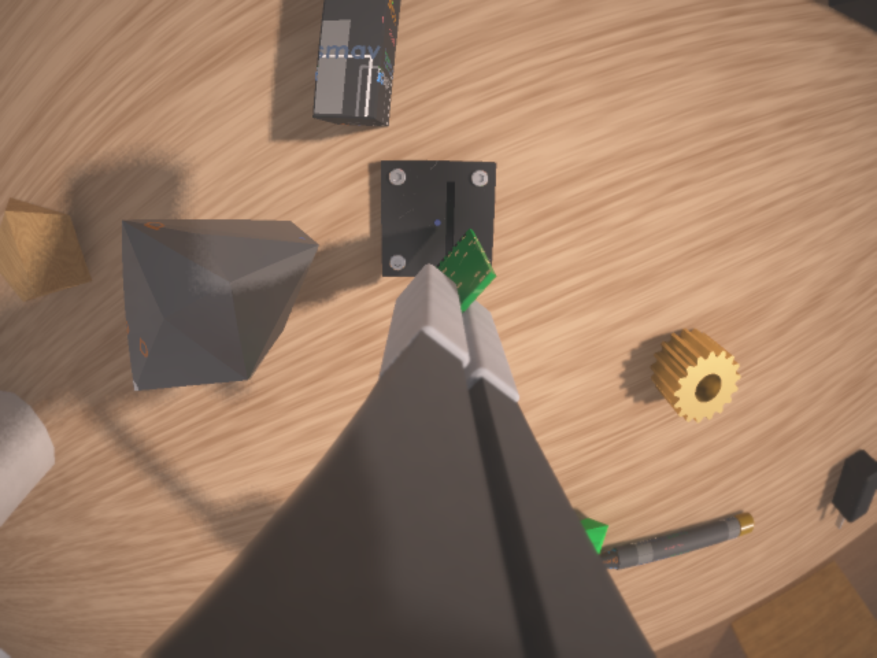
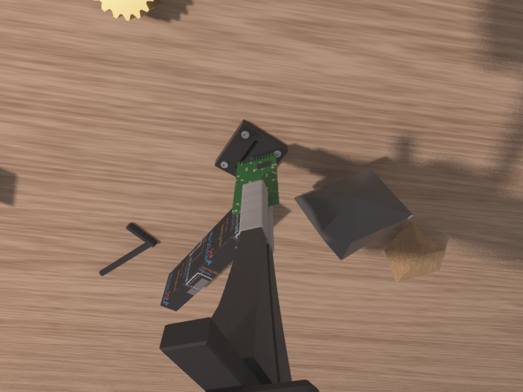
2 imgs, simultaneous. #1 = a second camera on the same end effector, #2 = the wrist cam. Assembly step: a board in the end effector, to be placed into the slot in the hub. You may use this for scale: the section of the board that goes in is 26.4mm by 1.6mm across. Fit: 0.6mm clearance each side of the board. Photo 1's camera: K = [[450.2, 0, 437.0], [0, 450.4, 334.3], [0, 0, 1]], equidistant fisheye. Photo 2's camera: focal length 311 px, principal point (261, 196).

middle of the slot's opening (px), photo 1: (450, 222)
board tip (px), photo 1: (443, 261)
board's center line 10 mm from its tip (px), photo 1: (444, 270)
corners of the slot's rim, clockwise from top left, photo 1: (446, 181), (455, 181), (453, 262), (445, 262)
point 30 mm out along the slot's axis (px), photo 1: (454, 239)
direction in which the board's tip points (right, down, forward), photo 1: [-0.01, -0.39, 0.92]
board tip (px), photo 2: (256, 158)
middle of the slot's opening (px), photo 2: (246, 155)
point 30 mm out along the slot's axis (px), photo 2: (244, 179)
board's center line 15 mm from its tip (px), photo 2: (256, 171)
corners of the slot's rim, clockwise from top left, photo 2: (255, 139), (258, 141), (238, 169), (235, 167)
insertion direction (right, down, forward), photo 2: [0.00, -0.62, 0.78]
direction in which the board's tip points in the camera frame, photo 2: [0.00, -0.62, 0.78]
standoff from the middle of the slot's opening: 16 mm
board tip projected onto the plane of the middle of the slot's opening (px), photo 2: (256, 146)
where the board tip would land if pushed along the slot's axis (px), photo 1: (442, 251)

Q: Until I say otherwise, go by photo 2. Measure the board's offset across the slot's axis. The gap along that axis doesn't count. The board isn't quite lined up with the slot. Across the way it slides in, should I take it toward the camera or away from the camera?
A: away

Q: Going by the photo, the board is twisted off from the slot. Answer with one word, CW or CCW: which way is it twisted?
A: CW
